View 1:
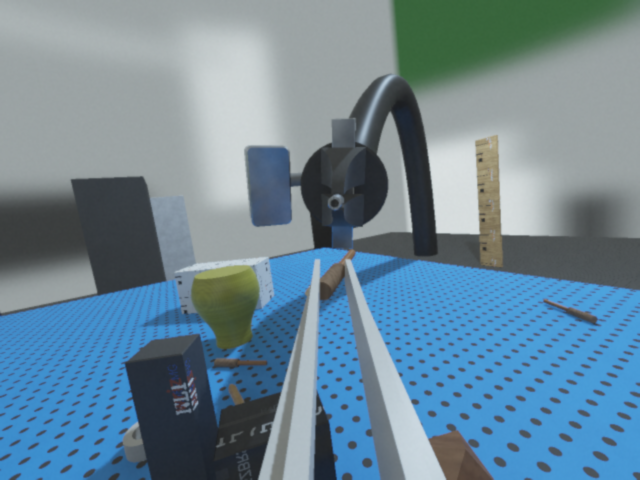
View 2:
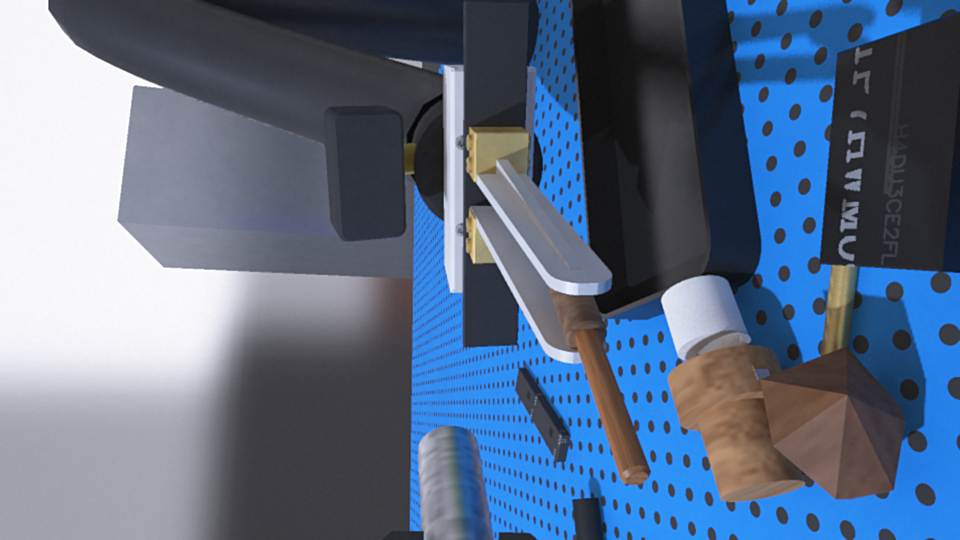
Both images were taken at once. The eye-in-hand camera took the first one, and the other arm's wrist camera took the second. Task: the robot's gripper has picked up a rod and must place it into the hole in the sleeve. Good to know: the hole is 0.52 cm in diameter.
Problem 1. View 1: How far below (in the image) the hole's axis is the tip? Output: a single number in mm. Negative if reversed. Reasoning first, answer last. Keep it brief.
Tip at (352, 253), hole at (334, 203)
Gap along the axis ≈ 2.5 mm
Pushed straight in, it lands at (352, 251)
Its miss has a component of 48.0 px toward the bottom of the picture
Scale that way ≈ 1.61 px/mm
Offset = 48.0 / 1.61 = 29.8 mm
Final answer: 29.8

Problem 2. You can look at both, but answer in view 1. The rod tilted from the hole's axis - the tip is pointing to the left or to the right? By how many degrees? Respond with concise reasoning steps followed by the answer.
Tip at (352, 253)
50 mm back along its center line: (327, 283)
If it were straight, that would be at (348, 285)
The difference has a component of 20.2 px to the left
At about 2.29 px/mm, that's 20.2 / 2.29 = 8.8 mm
Its back end leans asin(8.8 / 50) = 10° that way, so its tip points to the right
Final answer: right, 10°
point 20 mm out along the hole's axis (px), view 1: (330, 207)
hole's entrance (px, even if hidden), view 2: (448, 447)
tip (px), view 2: (637, 478)
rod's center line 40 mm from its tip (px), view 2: (577, 310)
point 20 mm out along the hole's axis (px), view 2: (439, 362)
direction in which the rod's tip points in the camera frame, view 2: [0.11, 0.61, -0.79]
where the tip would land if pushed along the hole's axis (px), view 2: (642, 491)
